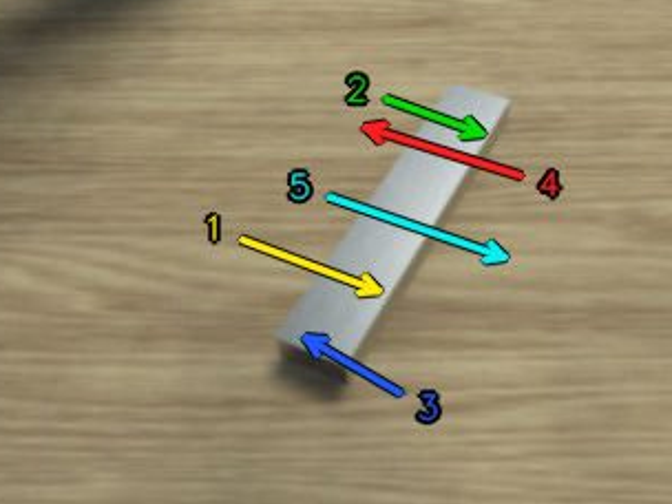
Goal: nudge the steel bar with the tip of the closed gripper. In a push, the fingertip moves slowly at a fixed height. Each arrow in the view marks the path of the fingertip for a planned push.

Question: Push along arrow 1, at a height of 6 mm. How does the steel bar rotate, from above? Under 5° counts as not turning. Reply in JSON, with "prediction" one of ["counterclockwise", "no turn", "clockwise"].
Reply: {"prediction": "counterclockwise"}

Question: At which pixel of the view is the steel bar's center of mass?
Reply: [407, 215]

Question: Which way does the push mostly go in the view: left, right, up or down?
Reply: right

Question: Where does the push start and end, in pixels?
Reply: From [242, 239] to [378, 290]
